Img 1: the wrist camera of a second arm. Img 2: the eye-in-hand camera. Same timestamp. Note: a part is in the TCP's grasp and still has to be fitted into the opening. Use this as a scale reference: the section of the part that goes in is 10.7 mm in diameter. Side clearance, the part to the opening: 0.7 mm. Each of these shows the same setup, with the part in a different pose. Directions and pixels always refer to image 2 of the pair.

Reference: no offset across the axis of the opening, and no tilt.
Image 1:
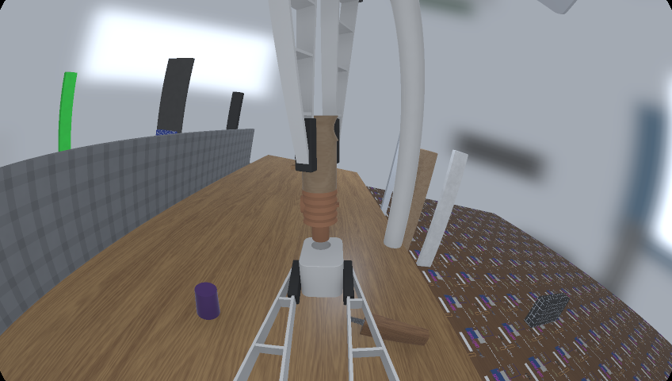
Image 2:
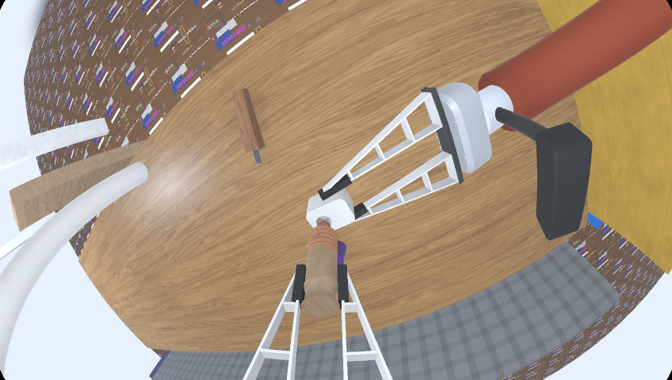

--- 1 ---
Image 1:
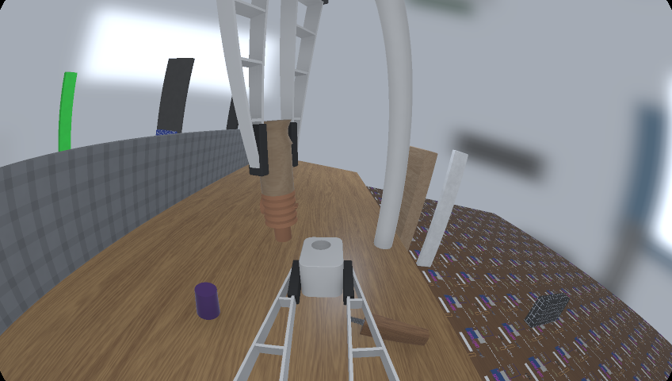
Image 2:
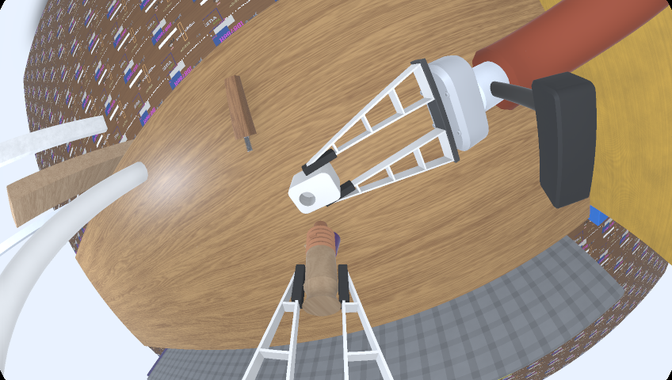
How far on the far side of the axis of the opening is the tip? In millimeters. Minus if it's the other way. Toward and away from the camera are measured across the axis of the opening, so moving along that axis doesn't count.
+21

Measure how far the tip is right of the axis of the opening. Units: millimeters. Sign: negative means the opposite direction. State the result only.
+12

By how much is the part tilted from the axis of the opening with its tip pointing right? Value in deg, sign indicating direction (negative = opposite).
-3
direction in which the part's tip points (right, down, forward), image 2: [-0.06, -0.49, 0.87]

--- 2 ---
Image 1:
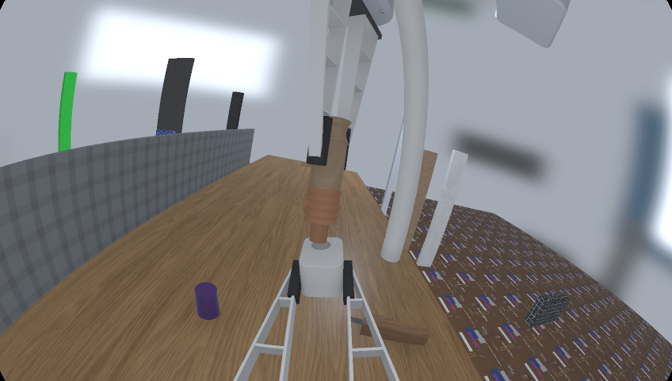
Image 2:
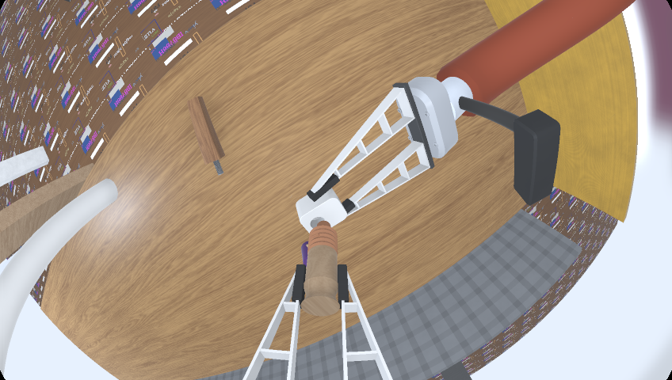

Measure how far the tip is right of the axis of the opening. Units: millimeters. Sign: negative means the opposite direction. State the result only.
+4

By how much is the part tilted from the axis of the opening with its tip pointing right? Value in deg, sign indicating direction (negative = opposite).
+15
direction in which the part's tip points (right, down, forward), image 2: [-0.01, -0.49, 0.87]
